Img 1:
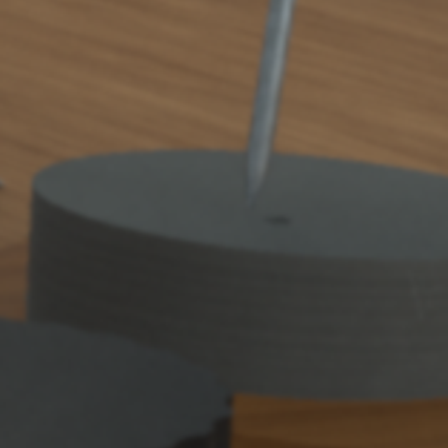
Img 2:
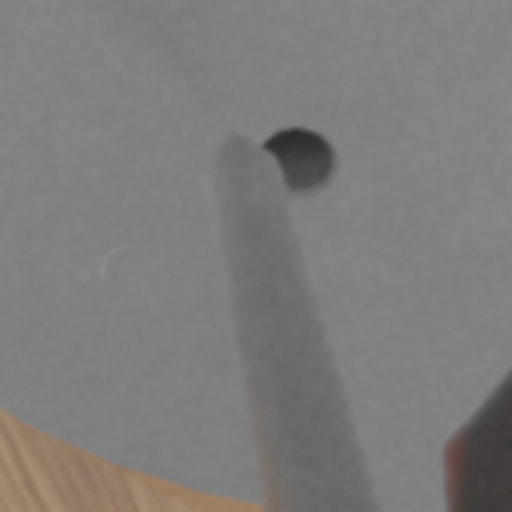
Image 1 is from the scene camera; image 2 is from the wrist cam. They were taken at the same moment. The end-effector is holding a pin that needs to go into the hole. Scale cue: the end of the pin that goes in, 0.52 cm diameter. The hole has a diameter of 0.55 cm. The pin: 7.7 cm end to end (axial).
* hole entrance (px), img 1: [276, 219]
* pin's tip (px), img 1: [250, 208]
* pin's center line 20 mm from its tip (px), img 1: [265, 112]
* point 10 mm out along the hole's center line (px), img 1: [279, 171]
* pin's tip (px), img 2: [232, 136]
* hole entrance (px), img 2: [295, 163]
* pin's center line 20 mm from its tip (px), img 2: [263, 265]
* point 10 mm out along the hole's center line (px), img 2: [289, 254]
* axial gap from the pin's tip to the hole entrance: 1.5 mm
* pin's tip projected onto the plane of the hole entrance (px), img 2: [234, 124]
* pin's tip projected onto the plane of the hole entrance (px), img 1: [250, 215]

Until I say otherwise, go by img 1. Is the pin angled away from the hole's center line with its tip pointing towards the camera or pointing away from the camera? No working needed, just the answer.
towards

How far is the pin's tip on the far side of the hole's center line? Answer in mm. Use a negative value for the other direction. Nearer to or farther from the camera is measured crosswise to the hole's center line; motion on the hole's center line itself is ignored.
+1.8

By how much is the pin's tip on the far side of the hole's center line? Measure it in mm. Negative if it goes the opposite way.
+1.8

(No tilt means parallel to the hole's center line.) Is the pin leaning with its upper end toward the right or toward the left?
Its upper end is leaning toward the right.

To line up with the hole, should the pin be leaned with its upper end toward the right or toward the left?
Its upper end should be leaned toward the left.
